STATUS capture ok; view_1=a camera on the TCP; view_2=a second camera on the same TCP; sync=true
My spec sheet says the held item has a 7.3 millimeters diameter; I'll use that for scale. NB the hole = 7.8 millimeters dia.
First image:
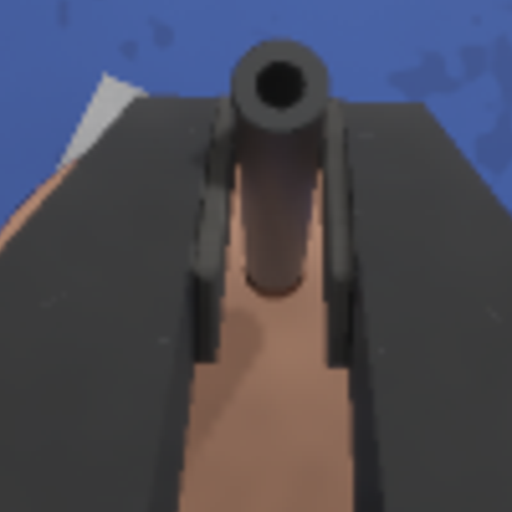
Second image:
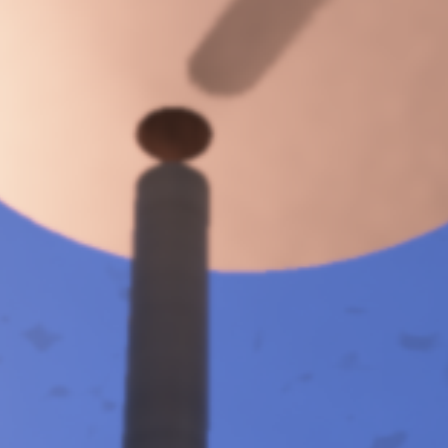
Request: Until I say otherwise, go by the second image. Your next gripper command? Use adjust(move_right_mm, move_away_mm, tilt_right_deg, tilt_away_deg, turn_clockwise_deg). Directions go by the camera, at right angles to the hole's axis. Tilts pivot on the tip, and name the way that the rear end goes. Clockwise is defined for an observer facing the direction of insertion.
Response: adjust(0.0, 0.2, 0, 0, 0)
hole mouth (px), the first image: (274, 270)
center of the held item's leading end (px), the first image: (275, 261)
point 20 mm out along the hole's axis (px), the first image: (275, 240)
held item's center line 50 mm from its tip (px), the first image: (278, 154)
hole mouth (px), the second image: (174, 135)
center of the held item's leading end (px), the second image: (172, 188)
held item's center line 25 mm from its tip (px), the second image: (166, 397)
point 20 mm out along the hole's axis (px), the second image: (169, 287)
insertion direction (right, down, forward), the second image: [0.04, -0.80, 0.59]
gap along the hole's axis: 0.0076 m
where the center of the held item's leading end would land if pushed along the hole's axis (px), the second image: (174, 133)
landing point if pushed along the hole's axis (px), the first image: (274, 271)
